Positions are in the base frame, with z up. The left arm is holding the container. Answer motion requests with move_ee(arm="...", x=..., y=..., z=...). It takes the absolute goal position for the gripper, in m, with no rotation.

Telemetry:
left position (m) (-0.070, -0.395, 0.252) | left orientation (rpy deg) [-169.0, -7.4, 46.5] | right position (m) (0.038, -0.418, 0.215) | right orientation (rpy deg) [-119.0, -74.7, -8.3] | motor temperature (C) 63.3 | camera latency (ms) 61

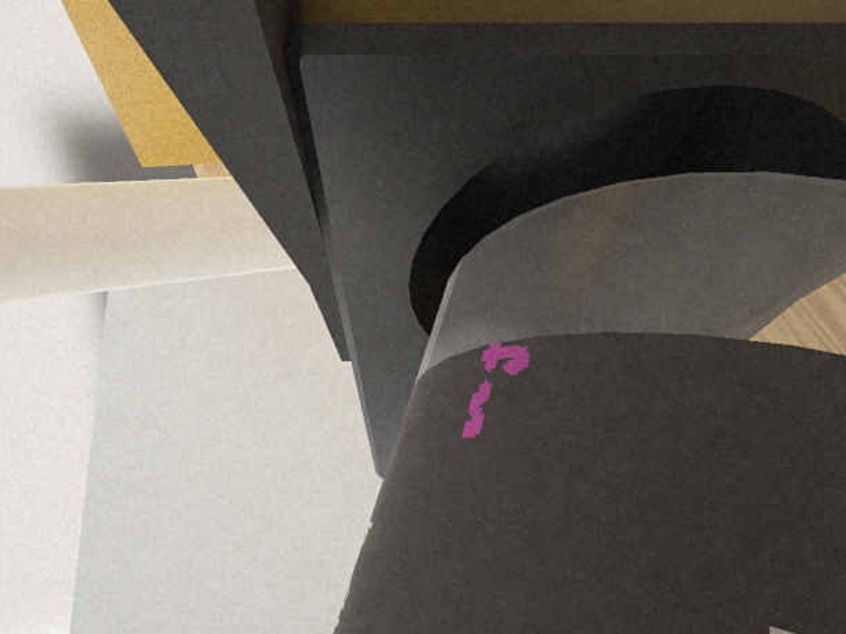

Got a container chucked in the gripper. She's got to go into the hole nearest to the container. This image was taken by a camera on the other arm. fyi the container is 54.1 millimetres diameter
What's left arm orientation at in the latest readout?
[-169.0, -7.4, 46.5]
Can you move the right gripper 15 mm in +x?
move_ee(arm="right", x=0.053, y=-0.418, z=0.215)
